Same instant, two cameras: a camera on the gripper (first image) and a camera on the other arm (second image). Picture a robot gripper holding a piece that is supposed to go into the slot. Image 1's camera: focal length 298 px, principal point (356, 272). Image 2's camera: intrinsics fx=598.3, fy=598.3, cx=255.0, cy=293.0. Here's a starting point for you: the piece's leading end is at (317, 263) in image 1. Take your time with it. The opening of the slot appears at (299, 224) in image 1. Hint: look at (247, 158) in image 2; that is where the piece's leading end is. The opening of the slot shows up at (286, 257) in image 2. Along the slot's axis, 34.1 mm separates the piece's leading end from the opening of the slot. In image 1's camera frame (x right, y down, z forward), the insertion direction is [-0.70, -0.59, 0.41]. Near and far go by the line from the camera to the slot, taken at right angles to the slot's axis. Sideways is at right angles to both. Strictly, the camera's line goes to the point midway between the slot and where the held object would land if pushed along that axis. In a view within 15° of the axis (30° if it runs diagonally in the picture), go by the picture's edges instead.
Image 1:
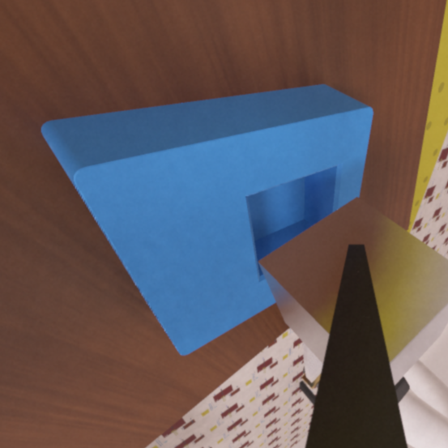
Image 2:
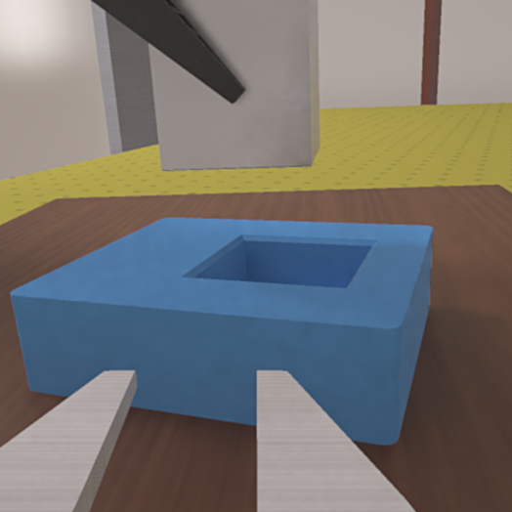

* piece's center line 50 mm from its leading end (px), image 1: (401, 338)
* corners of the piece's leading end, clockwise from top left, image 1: (257, 260), (356, 196), (356, 265), (284, 321)
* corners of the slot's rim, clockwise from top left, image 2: (188, 275), (244, 235), (372, 241), (344, 286)
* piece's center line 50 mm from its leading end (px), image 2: (239, 5)
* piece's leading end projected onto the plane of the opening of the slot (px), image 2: (252, 249)
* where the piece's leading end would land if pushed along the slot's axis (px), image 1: (274, 224)
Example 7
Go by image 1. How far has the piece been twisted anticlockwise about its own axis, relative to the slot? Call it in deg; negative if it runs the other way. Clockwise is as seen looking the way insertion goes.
+11
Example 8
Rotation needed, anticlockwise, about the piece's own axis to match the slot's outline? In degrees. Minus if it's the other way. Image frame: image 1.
-11
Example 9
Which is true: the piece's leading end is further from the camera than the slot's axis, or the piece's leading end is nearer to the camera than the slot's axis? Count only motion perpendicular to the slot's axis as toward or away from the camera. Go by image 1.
nearer
